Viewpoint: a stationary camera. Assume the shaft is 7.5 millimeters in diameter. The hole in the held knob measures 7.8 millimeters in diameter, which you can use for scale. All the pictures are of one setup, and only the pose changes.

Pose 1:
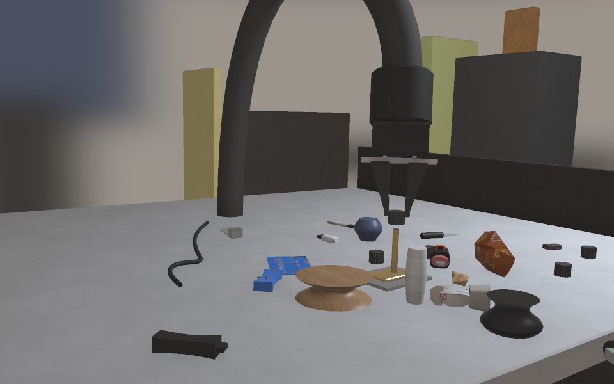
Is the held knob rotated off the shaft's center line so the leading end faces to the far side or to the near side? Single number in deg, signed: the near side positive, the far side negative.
0
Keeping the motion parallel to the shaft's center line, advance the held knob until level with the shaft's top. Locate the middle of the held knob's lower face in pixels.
[396, 229]

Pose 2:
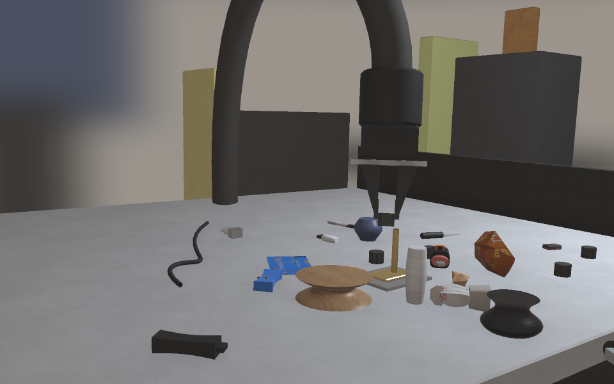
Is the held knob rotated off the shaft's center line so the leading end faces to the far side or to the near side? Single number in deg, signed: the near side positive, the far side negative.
11
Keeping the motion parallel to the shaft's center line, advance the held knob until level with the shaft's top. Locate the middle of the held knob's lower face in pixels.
[385, 228]

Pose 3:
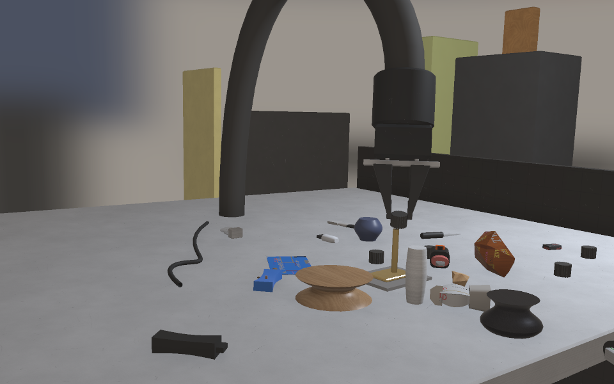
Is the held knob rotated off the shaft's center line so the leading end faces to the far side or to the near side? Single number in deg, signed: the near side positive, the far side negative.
-12
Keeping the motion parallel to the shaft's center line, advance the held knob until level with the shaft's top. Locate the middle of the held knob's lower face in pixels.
[398, 228]

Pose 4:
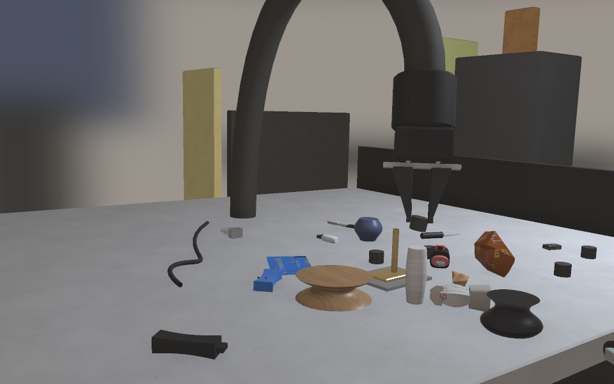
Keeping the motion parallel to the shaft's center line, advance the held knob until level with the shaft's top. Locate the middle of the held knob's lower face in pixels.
[417, 231]

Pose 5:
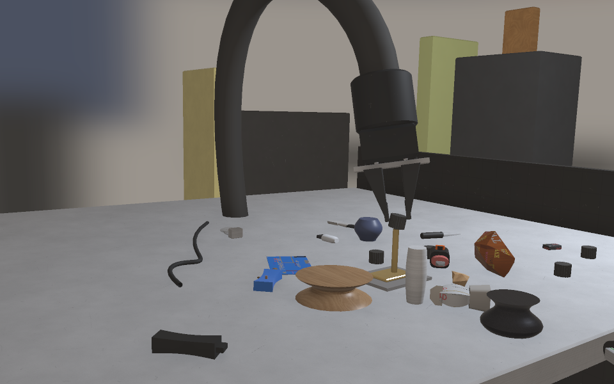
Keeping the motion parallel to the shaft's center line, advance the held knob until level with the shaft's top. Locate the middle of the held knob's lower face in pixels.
[396, 229]

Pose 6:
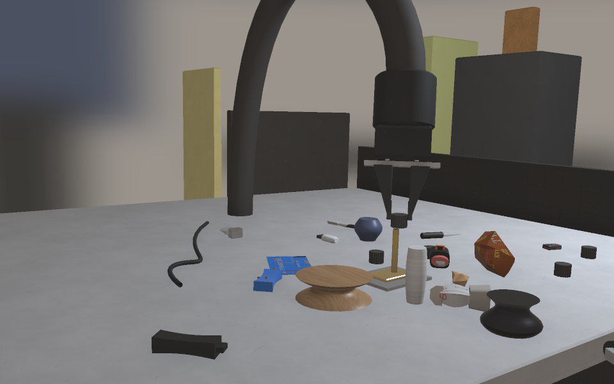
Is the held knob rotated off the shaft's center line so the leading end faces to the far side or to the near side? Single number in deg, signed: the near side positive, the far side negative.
0
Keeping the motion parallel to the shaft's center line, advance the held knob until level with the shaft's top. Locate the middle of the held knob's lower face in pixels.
[398, 228]

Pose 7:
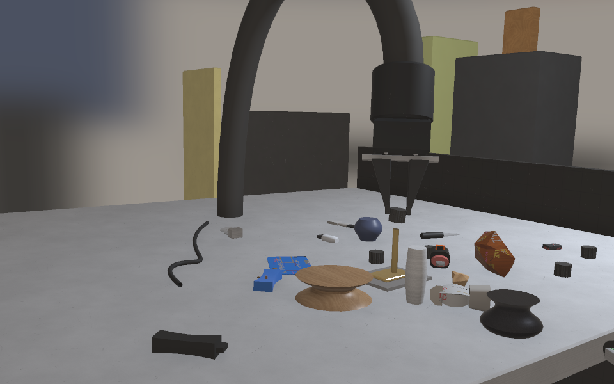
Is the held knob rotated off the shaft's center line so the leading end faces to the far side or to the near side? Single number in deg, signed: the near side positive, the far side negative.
-1
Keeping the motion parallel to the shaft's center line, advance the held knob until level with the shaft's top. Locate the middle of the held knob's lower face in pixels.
[396, 229]

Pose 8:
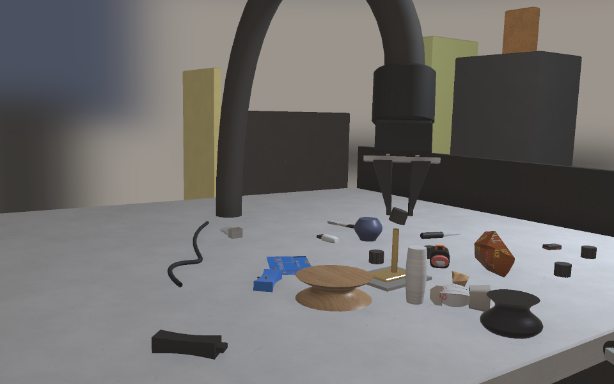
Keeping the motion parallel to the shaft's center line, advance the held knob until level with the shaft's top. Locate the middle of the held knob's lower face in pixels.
[396, 229]
